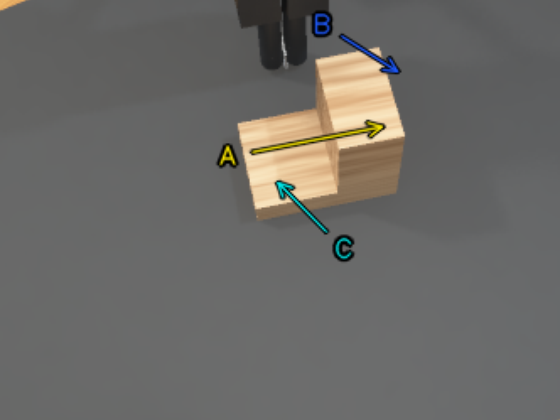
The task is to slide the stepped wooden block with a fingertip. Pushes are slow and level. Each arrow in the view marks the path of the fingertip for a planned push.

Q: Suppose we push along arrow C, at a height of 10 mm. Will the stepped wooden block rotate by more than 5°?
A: Yes
